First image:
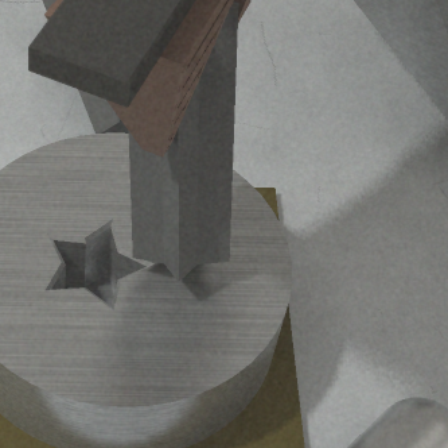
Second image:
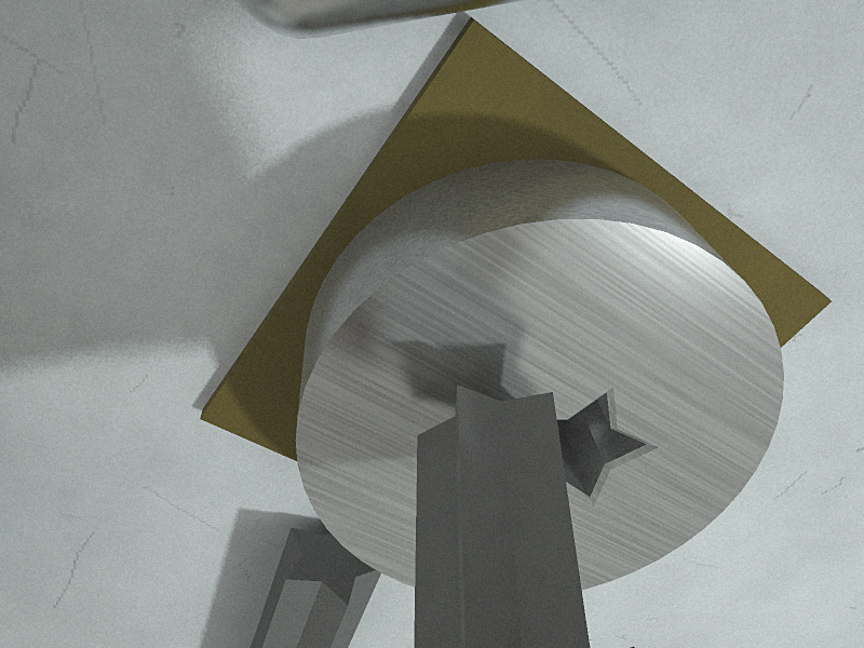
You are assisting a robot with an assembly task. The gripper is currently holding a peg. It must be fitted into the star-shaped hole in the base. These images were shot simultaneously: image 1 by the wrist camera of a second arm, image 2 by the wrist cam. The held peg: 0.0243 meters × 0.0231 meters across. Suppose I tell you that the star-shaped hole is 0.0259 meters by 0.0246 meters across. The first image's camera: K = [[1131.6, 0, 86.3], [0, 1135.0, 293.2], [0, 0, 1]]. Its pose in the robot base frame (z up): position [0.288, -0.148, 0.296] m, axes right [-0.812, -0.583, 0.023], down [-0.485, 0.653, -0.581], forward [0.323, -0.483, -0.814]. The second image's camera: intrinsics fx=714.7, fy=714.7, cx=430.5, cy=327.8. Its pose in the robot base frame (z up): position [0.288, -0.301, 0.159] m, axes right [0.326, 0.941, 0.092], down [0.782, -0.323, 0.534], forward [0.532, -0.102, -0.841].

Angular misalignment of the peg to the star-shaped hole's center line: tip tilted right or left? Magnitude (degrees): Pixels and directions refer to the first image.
Right, 6°
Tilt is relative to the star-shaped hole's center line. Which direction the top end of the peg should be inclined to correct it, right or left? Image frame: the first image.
It should be inclined to the right.
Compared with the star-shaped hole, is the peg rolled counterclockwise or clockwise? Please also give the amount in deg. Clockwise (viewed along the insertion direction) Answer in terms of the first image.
Clockwise, 24°
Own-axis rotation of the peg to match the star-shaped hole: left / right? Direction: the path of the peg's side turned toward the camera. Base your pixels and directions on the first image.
Right
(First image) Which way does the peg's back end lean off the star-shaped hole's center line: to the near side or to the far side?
Far side
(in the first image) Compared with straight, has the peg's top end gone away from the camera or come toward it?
Away
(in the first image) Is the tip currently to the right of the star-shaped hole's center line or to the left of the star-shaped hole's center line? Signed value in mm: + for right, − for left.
21.9
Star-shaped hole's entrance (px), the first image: (94, 262)
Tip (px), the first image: (181, 250)
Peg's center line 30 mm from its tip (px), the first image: (182, 149)
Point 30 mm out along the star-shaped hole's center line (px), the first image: (98, 186)
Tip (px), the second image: (493, 426)
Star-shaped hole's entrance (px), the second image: (577, 452)
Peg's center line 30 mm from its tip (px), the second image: (506, 608)
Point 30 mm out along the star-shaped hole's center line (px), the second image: (630, 588)
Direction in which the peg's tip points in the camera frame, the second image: [0.00, -0.73, 0.68]
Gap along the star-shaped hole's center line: 6.8 mm
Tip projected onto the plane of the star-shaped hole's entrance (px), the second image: (486, 401)
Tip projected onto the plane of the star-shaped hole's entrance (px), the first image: (179, 266)
